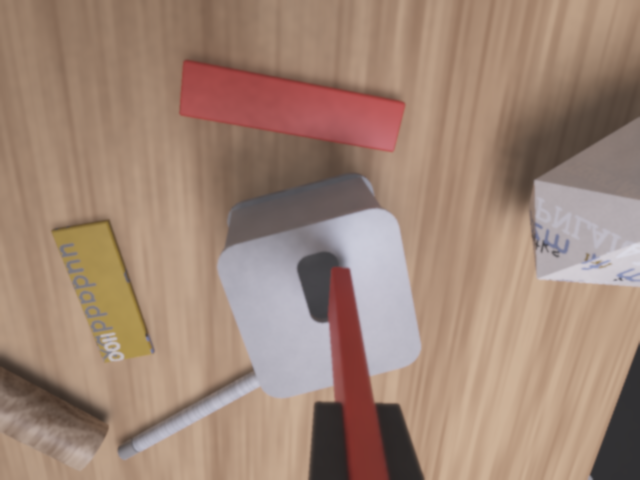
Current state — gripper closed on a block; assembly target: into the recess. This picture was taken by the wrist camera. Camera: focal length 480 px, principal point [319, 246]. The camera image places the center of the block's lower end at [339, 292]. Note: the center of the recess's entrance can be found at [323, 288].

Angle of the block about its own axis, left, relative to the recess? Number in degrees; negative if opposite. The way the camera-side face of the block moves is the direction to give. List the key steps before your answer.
Across its tip, its midline runs from [331, 291] to [346, 292]
Matched to the recess, that would run from [331, 293] to [346, 290]
So it's rolled about 17° right
So: -17

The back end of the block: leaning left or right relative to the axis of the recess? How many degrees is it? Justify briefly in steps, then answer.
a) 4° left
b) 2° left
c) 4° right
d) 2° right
Tip at [339, 292]
50 mm back along its center line: [352, 403]
If it were straight, that would be at [369, 399]
The difference has a component of 17.1 px left
At about 4.44 px/mm, that's 17.1 / 4.44 = 3.9 mm
Its back end leans asin(3.9 / 50) = 4° that way, so its tip points right
So: a

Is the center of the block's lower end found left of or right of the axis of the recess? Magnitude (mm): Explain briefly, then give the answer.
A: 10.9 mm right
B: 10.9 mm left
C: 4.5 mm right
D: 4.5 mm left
Tip at [339, 292], recess at [323, 288]
Gap along the axis ≈ 3.6 mm
Pushed straight in, it lands at [337, 286]
Its miss has a component of 13.9 px right
Scale that way ≈ 3.06 px/mm
Offset = 13.9 / 3.06 = 4.5 mm
So: C

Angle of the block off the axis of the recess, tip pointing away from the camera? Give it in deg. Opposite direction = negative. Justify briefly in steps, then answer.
Tip at [339, 292]
50 mm back along its center line: [352, 403]
If it were straight, that would be at [369, 399]
The difference has a component of 0.2 px away from the camera
At about 3.45 px/mm, that's 0.2 / 3.45 = 0.1 mm
Its back end leans asin(0.1 / 50) = 0° that way
So: 0
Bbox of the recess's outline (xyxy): [297, 251, 349, 322]
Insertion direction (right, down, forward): [-0.10, -0.40, 0.91]
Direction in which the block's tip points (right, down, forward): [-0.02, -0.41, 0.91]
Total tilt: 4°
